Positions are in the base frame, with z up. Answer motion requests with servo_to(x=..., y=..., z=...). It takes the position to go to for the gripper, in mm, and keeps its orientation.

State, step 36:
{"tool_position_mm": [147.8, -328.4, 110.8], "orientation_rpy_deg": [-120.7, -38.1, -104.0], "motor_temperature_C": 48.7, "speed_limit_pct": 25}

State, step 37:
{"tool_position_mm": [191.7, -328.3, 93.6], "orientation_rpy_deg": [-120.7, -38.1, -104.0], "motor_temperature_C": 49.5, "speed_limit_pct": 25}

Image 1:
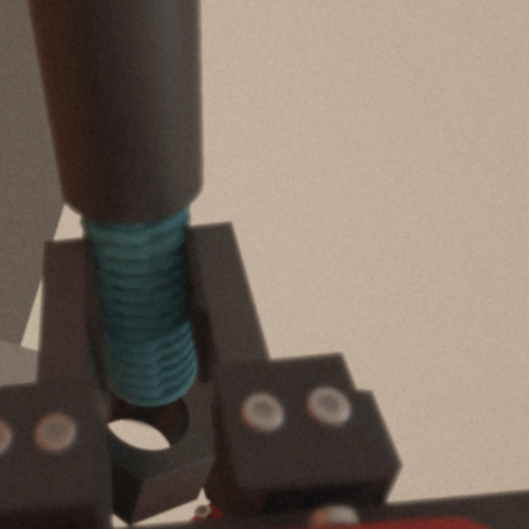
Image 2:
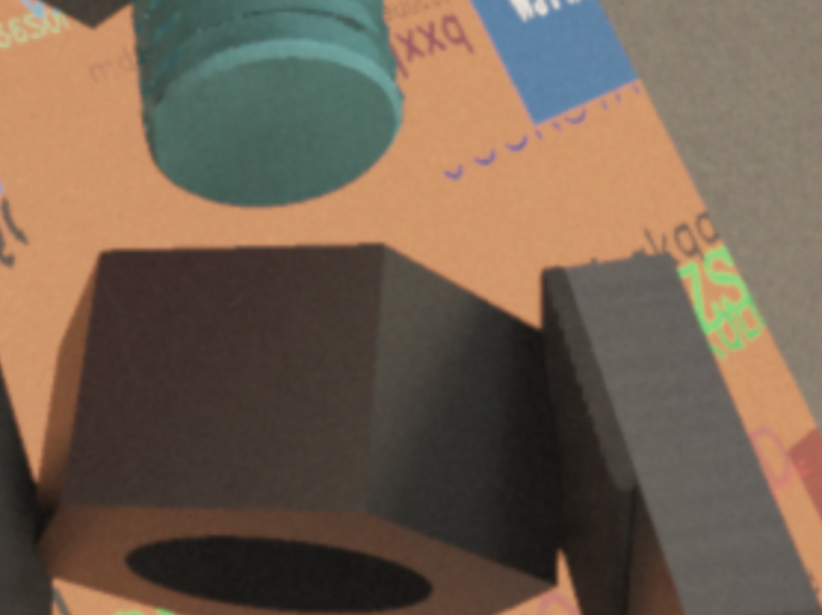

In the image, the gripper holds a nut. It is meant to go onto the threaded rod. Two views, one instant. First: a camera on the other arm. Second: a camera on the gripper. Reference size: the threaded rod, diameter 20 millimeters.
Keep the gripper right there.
servo_to(x=191.7, y=-328.3, z=93.6)
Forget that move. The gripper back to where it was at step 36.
servo_to(x=147.8, y=-328.4, z=110.8)
